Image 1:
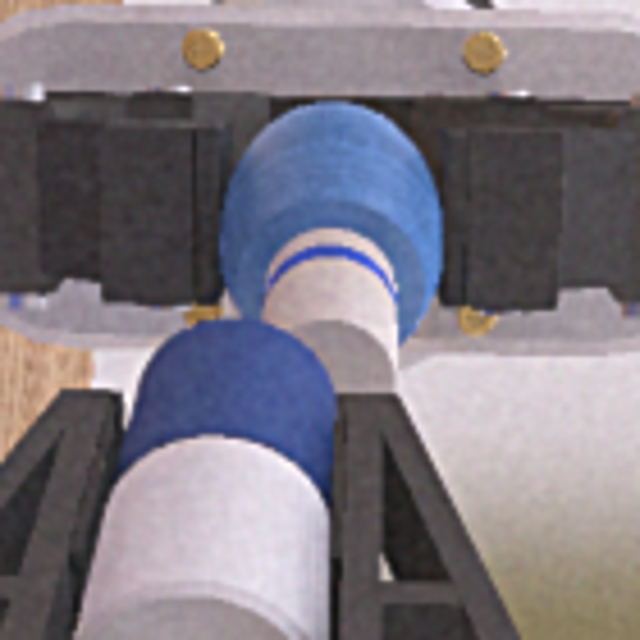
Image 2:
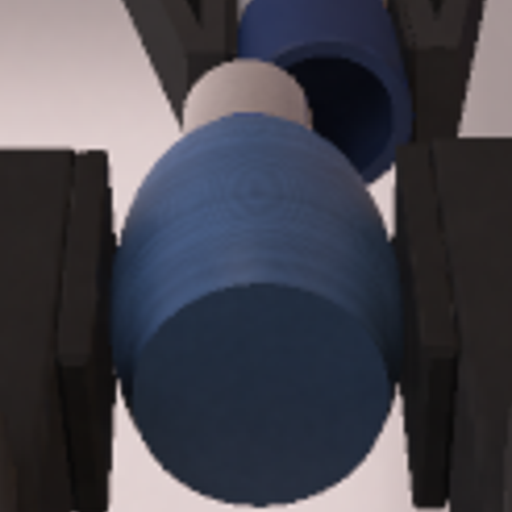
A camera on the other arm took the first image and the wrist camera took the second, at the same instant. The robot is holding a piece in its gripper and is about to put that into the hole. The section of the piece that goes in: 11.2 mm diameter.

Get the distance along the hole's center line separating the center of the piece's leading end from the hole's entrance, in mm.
2

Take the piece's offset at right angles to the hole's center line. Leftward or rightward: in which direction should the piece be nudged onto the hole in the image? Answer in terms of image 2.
Rightward

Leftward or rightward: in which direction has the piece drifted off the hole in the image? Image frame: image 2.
Leftward

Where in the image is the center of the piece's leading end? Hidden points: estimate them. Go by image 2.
(246, 116)

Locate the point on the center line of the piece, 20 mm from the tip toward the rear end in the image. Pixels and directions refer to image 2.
(251, 221)

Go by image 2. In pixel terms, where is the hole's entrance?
(325, 119)

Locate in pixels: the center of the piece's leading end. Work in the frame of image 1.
(328, 381)

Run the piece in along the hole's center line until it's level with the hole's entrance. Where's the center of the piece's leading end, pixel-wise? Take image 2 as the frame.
(246, 106)

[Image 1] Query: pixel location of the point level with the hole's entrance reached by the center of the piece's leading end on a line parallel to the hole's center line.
(327, 393)

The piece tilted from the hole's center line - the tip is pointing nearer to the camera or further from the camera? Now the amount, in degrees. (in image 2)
0°

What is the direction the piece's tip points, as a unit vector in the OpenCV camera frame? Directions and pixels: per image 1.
[0.00, 0.51, -0.86]

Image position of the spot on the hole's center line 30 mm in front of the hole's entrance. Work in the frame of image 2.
(347, 287)

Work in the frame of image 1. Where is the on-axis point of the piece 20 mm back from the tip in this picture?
(330, 280)

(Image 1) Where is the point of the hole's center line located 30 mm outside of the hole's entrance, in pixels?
(257, 260)

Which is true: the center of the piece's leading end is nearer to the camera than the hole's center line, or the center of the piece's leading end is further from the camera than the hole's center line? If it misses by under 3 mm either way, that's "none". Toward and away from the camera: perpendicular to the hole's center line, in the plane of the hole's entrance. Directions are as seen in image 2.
none

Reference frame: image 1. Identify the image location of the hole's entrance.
(236, 408)

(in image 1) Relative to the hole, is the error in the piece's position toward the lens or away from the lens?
Toward the lens

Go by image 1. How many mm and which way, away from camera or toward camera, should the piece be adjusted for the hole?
2 mm away from the camera.
